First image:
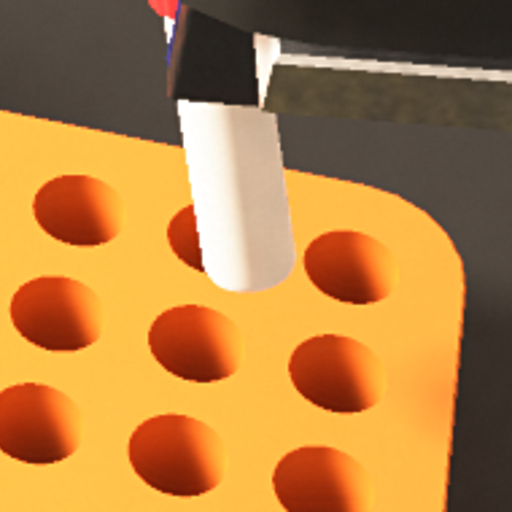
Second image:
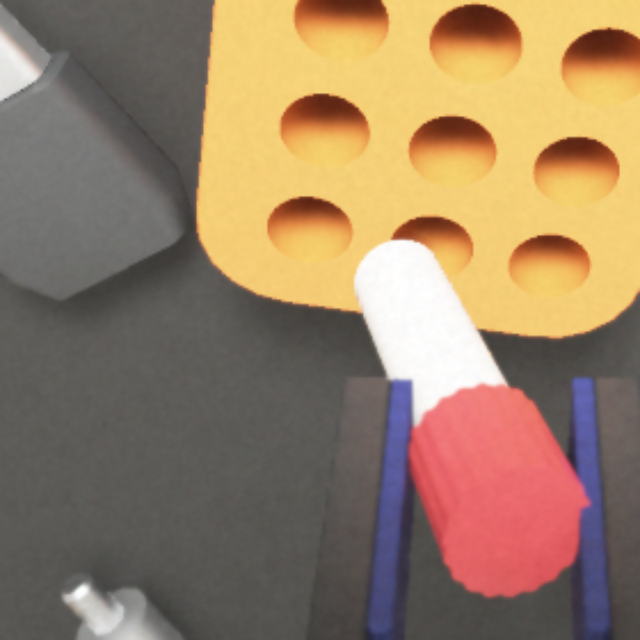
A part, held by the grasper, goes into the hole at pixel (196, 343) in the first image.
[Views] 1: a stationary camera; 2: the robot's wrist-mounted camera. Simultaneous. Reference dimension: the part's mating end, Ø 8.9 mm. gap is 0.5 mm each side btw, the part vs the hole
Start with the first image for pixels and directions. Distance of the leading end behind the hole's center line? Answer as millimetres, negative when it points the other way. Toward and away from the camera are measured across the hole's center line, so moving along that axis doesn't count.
-4
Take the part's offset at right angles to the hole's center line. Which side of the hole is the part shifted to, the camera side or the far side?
The camera side, 4 mm.
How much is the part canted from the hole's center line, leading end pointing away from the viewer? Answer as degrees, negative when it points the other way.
-13
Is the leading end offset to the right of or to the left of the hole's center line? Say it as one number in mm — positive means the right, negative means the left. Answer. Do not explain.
+4
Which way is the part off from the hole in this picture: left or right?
right
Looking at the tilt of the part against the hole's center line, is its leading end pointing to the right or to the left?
Right
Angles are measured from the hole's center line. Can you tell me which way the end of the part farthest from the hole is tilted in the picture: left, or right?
Left
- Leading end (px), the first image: [251, 268]
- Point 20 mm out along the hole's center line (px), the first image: [223, 214]
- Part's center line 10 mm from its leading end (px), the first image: [237, 181]
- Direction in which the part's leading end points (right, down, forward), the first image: [0.20, 0.90, 0.39]
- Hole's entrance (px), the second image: [452, 152]
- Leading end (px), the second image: [396, 276]
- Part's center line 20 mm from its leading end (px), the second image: [443, 375]
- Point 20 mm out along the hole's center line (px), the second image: [445, 269]
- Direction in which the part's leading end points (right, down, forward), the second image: [-0.33, -0.32, 0.89]
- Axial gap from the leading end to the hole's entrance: 18 mm
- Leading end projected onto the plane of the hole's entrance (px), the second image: [408, 170]
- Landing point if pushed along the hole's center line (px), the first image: [225, 385]
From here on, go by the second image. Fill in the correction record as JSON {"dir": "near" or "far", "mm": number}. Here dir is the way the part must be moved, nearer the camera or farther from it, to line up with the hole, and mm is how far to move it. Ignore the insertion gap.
{"dir": "near", "mm": 3}
